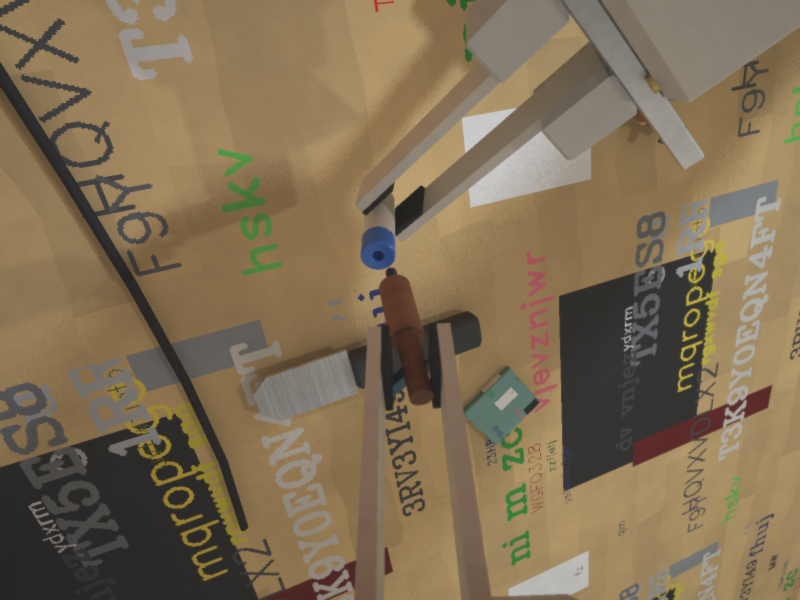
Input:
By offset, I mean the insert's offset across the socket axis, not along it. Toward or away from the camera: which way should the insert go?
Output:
Toward the camera
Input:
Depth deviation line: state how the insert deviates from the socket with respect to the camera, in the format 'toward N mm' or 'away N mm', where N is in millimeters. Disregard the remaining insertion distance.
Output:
away 4.3 mm
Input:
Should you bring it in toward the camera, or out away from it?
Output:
In toward the camera
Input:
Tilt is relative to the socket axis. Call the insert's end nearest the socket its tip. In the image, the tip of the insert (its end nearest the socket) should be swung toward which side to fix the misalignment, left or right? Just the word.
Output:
right
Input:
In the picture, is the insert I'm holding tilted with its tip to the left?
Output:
Yes
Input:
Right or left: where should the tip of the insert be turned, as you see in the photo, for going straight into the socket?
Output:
right
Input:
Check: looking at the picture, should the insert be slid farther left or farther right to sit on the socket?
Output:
Farther left
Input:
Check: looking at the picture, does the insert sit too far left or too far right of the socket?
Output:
Too far right
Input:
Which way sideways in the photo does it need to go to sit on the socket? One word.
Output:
left
